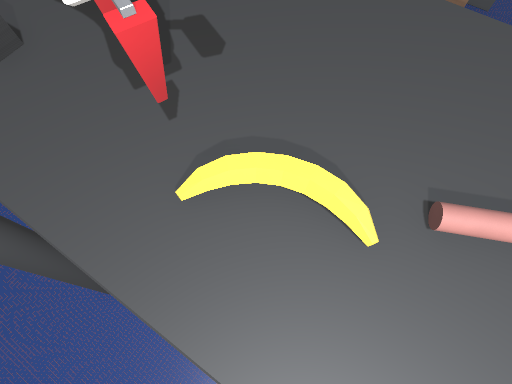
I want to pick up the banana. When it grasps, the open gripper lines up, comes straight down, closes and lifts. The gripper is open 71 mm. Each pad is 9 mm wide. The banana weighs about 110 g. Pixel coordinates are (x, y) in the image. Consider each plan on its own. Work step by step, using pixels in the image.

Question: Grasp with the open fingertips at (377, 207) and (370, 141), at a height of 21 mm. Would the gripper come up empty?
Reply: Way in: clear.
Between the pads: nothing. They close 6 mm to the side of it.
Answer: Yes

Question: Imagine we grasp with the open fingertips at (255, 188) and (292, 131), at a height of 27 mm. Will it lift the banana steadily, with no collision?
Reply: Way in: clear.
The fingers overlap it by 3 mm from their tips.
They meet a corner or a slope.
That's too steep for friction to hold.
Answer: No
